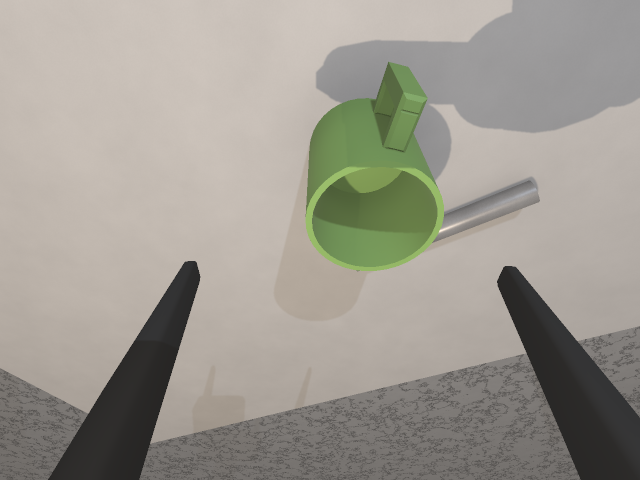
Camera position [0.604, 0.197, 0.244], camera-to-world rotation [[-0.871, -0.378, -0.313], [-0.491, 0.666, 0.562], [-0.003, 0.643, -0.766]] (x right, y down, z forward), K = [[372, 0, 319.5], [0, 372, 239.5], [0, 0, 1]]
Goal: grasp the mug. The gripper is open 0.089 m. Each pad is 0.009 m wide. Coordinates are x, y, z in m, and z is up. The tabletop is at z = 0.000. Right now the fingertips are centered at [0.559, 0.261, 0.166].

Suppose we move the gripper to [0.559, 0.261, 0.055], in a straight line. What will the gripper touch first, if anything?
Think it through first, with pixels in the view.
Path of the gripper's tip: [349, 271] to [337, 121]
Height above the table: 0.166 m to 0.055 m
Nothing is in the way.
Answer: Nothing

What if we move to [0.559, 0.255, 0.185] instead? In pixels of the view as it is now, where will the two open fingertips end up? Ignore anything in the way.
[186, 307] and [545, 313]

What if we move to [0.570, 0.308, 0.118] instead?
[169, 251] and [365, 254]

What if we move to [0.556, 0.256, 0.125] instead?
[238, 187] and [474, 191]

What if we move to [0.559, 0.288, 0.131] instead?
[199, 250] and [416, 254]
